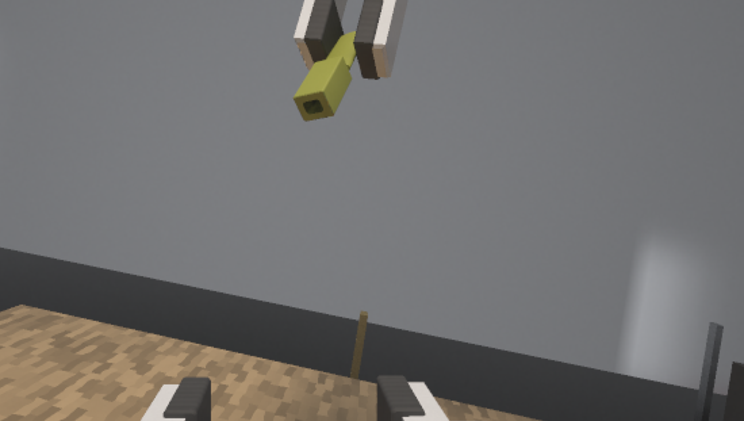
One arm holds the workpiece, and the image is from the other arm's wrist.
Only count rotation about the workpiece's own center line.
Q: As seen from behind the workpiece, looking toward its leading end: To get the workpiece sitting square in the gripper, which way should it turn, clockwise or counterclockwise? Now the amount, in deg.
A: counterclockwise, 20°
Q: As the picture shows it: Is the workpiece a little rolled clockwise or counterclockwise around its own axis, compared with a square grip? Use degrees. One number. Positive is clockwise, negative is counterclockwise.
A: -20
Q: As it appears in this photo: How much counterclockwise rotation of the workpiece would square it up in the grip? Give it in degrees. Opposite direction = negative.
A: -20
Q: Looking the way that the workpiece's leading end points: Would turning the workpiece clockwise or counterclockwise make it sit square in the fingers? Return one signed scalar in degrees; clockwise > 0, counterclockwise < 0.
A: -20
